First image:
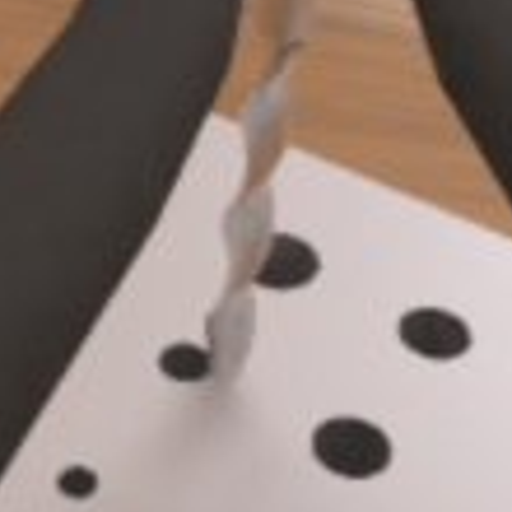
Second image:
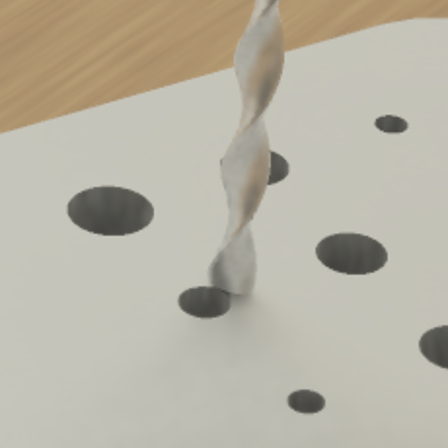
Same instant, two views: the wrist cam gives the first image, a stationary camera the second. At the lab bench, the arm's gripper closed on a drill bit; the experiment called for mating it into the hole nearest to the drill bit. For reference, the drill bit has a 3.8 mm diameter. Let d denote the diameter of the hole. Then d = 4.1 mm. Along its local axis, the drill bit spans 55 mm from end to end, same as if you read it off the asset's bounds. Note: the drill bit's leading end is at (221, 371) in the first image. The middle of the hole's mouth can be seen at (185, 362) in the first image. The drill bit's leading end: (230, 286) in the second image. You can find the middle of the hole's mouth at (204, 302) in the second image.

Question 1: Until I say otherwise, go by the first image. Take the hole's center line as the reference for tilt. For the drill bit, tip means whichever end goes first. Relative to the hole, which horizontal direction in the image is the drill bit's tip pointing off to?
Left

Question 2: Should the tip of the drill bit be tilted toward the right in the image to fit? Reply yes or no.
yes

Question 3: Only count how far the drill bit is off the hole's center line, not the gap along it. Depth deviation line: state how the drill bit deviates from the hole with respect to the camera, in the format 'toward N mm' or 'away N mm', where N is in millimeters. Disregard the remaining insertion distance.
toward 0.8 mm

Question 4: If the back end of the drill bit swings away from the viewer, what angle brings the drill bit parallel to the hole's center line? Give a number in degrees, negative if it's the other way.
0

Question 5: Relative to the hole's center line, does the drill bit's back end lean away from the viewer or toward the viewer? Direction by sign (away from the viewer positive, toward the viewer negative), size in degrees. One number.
0
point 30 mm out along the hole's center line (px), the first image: (210, 21)
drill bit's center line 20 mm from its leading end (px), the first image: (260, 155)
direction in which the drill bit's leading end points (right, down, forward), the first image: [-0.11, 0.89, 0.45]
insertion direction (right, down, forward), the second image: [-0.08, 0.88, 0.47]
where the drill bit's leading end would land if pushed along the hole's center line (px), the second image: (230, 288)
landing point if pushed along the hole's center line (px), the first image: (221, 373)
